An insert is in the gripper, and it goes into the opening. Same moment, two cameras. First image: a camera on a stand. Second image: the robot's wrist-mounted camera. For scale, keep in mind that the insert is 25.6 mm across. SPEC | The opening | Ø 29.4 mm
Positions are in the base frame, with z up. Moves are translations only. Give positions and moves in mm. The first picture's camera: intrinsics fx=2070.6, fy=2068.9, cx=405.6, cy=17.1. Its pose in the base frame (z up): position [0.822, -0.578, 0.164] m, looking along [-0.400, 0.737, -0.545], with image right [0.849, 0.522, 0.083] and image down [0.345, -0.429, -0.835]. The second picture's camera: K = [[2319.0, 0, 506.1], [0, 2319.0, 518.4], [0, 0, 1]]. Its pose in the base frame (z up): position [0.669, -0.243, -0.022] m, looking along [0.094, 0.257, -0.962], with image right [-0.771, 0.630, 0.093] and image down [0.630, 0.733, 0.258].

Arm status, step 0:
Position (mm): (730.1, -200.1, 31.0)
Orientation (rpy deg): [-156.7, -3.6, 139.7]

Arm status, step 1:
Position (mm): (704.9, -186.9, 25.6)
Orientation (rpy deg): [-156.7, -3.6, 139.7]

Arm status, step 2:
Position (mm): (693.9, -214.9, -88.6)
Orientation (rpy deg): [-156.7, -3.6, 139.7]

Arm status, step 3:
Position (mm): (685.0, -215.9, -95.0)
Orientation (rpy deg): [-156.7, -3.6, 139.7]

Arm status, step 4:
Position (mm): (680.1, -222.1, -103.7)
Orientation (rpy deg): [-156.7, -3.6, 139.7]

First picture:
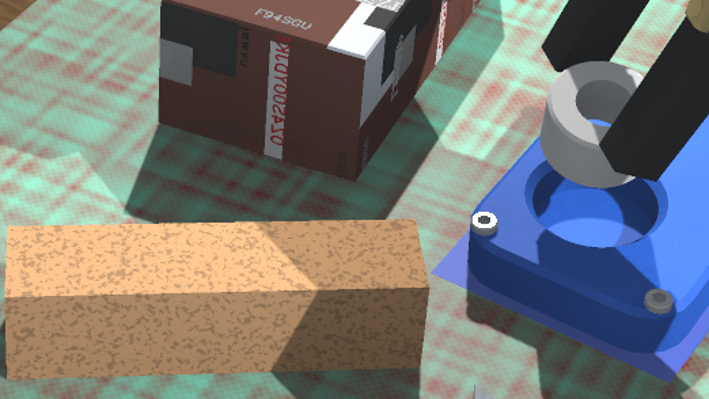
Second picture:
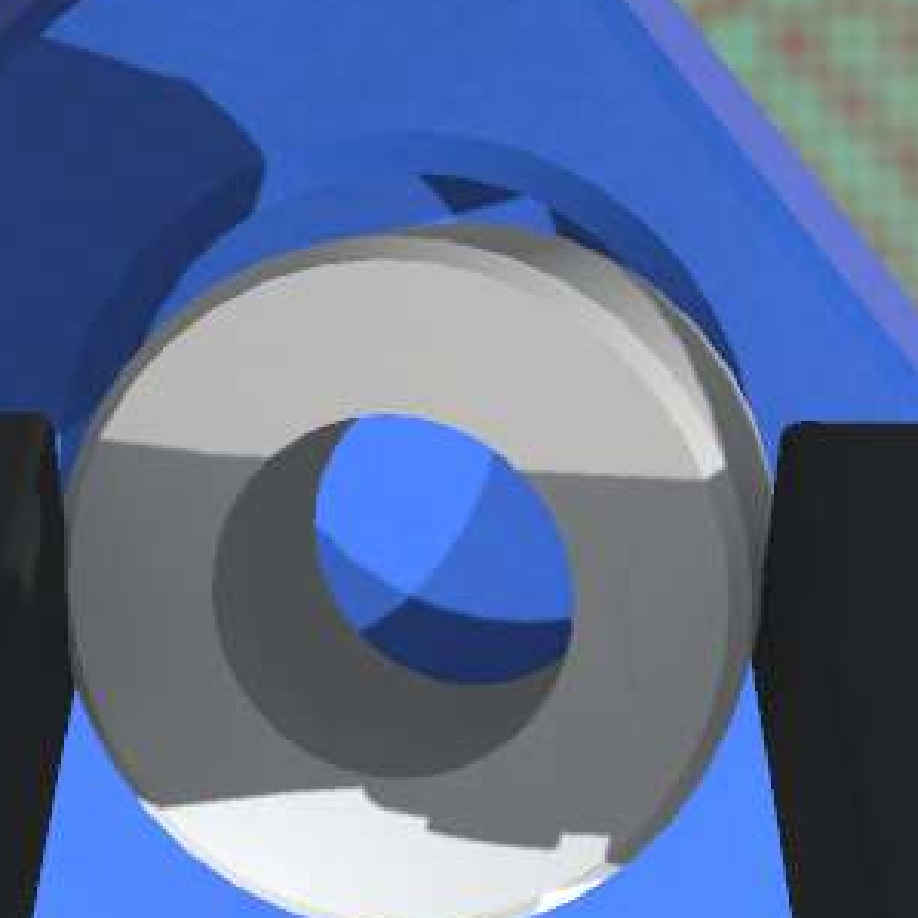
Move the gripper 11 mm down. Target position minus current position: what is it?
(0.0, 0.0, -11.0)
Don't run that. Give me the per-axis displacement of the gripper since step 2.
(-13.8, -7.2, -15.1)
